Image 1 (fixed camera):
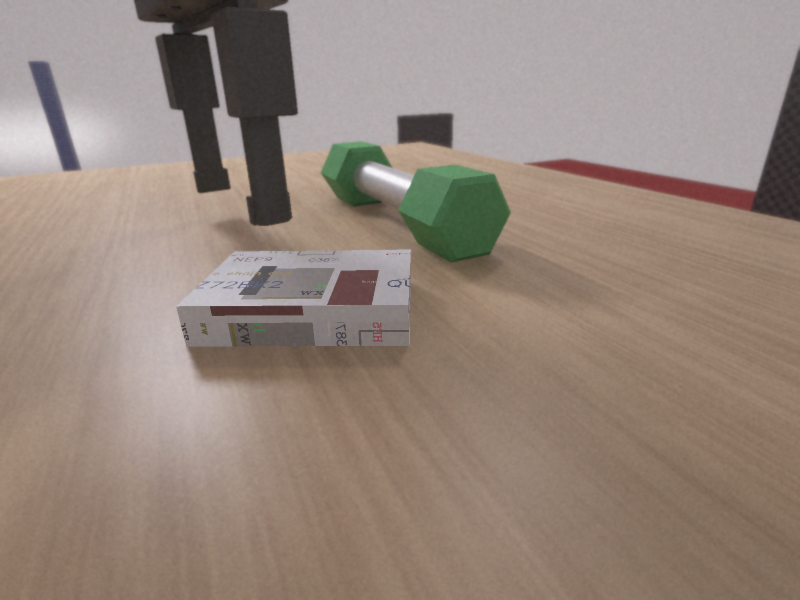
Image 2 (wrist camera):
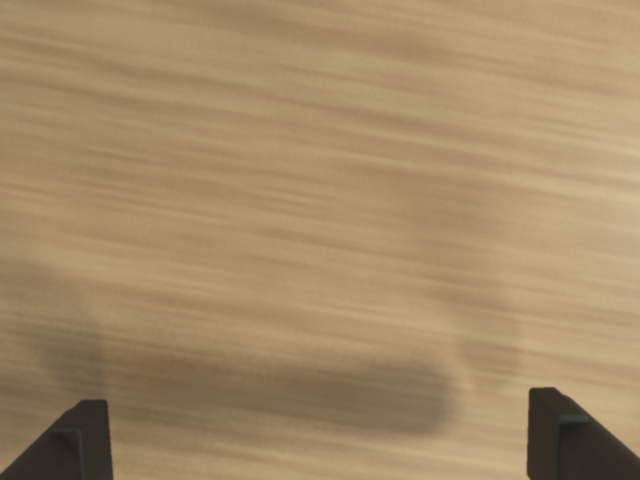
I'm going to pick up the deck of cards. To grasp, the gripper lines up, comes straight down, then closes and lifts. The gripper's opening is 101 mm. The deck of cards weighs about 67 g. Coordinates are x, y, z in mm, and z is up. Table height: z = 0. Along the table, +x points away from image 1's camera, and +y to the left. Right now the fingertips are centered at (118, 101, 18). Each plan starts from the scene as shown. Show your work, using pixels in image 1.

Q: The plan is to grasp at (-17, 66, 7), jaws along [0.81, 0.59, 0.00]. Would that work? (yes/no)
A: Open fingertips: (192, 275) and (277, 368)
Their height above the table: 7 mm
Way in: clear.
The fingers overlap it by 10 mm from their tips.
They meet a corner or a slope.
That's too steep for friction to hold.
Answer: no

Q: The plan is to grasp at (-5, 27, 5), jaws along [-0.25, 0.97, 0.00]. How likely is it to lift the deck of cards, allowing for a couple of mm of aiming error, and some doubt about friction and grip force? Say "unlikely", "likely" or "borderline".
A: Open fingertips: (201, 316) and (442, 285)
Their height above the table: 5 mm
Way in: a finger hits the deck of cards at (189, 303).
Answer: unlikely

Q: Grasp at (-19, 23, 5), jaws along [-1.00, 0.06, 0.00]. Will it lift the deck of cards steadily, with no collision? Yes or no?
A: Open fingertips: (303, 394) and (354, 269)
Their height above the table: 5 mm
Way in: clear.
The fingers overlap it by 12 mm from their tips.
Width at the pads: 59 mm
Once gripped, the pads press on it head-on.
Weight: about 67 g
Center of mass: (310, 292), 13 mm horizontally from the middle of where it's gripped
The pads can hold that.
Answer: Yes

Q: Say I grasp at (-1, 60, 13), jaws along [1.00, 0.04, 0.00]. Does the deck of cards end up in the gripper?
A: Open fingertips: (276, 244) and (214, 342)
Their height above the table: 13 mm
Way in: clear.
The fingers overlap it by 4 mm from their tips.
Width at the pads: 60 mm
Once gripped, the pads press on it about 5° from head-on.
Weight: about 67 g
Center of mass: (310, 292), 25 mm horizontally from the middle of where it's gripped
The pads can hold that.
Answer: Yes

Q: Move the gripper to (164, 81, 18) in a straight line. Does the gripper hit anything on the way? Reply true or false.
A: Path of the gripper's tip: (239, 204) to (286, 188)
Height above the table: 18 mm to 18 mm
Nothing is in the way.
Answer: false

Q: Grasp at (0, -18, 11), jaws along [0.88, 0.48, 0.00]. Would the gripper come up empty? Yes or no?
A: Open fingertips: (382, 247) and (515, 329)
Their height above the table: 11 mm
Way in: clear.
The fingers overlap it by 5 mm from their tips.
They meet a corner or a slope.
That's too steep for friction to hold.
Answer: Yes
